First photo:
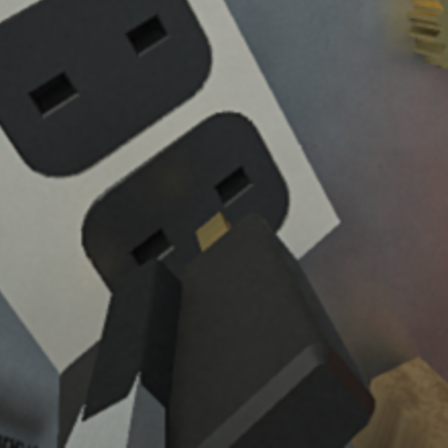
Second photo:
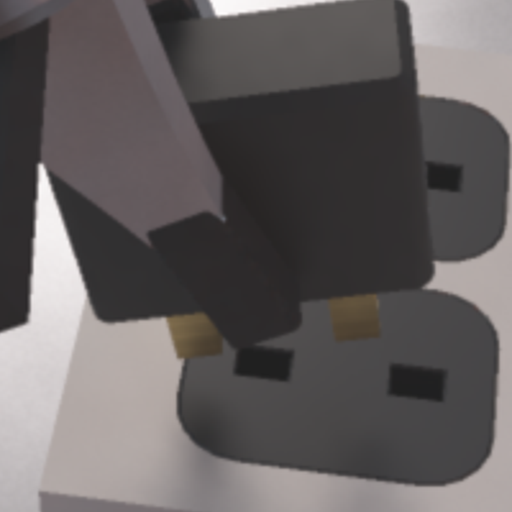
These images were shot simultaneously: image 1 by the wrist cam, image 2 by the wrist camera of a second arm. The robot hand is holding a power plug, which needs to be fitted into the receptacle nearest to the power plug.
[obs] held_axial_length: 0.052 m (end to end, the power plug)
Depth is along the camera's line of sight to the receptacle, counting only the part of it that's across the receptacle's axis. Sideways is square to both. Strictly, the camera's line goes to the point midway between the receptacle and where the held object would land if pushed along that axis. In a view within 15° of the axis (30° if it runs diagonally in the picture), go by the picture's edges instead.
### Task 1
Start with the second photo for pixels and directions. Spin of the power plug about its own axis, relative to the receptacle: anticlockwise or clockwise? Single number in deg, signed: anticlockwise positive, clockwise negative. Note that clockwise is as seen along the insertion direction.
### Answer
+9
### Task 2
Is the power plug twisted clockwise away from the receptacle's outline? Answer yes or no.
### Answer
No
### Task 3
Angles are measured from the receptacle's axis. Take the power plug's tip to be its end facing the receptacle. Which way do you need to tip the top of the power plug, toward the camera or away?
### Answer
away
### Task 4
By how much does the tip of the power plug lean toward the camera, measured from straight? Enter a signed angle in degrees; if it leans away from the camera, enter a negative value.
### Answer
-2°
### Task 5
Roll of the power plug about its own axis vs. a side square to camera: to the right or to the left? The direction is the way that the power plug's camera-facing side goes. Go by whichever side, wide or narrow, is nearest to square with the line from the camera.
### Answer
Left
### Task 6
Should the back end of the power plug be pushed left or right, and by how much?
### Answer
Right, 11°
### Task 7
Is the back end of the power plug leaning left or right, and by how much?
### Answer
Left, 11°
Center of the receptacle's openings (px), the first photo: (194, 216)
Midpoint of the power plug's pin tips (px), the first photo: (170, 261)
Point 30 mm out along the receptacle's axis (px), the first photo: (248, 281)
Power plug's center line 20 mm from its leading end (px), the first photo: (187, 329)
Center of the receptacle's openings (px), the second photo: (340, 372)
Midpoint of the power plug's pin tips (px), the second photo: (278, 339)
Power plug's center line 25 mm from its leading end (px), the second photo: (252, 217)
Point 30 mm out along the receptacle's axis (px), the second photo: (361, 226)
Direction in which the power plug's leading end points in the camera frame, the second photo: [0.15, 0.57, 0.81]
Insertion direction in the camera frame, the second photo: [-0.04, 0.59, 0.81]
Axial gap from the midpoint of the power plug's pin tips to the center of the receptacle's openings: 6.8 mm
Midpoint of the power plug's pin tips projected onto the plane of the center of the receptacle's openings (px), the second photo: (275, 369)
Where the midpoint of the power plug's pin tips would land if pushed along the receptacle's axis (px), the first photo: (161, 247)
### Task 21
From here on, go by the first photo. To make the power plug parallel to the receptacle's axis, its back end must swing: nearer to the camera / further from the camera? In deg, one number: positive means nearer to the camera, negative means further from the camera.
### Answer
+1
